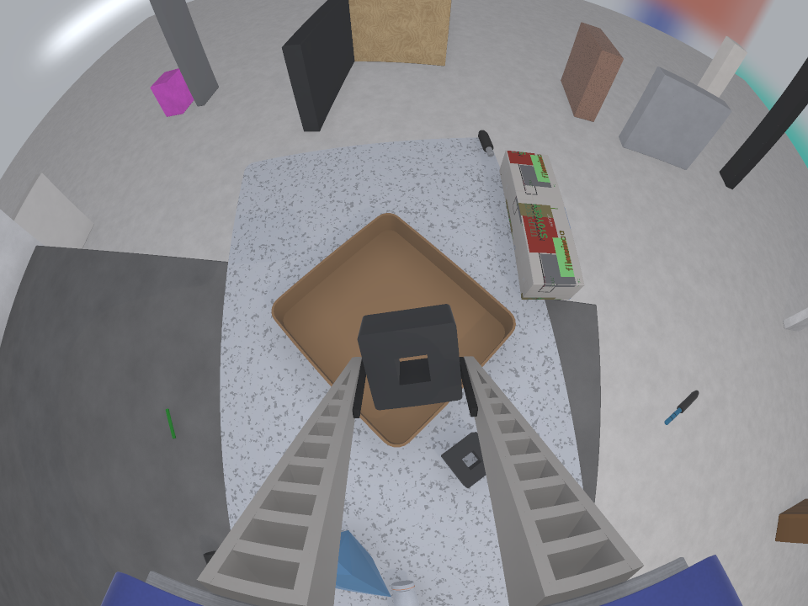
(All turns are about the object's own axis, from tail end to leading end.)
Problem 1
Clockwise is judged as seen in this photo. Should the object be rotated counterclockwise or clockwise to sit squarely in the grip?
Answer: clockwise
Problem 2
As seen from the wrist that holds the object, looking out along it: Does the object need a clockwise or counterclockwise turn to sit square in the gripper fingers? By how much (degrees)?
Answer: 9° clockwise
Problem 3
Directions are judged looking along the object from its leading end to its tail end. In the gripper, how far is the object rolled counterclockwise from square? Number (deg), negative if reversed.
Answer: -9
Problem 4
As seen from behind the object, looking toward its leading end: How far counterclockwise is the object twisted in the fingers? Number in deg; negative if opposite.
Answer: 9
